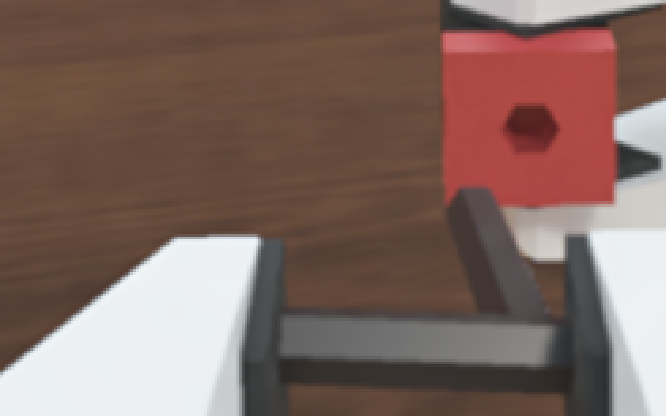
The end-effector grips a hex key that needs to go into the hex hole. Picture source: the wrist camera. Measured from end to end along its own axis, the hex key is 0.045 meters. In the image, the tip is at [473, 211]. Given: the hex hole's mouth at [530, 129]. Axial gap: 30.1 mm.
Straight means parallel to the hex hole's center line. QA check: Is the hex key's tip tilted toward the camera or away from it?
The tip is tilted 8° away from the camera.

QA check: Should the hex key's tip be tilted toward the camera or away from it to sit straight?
The tip should be tilted 8° toward the camera.

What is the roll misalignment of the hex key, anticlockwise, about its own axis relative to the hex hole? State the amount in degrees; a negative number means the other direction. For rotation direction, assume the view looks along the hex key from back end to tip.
-4

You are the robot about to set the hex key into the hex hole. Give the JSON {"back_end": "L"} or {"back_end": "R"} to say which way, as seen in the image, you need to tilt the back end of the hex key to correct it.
{"back_end": "L"}

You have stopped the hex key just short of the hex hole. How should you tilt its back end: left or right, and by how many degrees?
Left, 4°

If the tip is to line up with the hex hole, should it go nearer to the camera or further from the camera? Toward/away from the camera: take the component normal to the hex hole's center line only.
further

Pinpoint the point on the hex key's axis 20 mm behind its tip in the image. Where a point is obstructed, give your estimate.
[496, 269]

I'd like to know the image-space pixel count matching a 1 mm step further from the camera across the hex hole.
10.4

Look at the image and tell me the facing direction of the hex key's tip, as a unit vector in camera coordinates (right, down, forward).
[-0.06, -0.07, 1.00]

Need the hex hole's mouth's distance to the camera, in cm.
20.4 cm

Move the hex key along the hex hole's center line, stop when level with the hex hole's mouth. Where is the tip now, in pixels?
[464, 97]

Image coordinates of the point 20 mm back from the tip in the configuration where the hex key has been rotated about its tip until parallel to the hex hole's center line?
[481, 311]
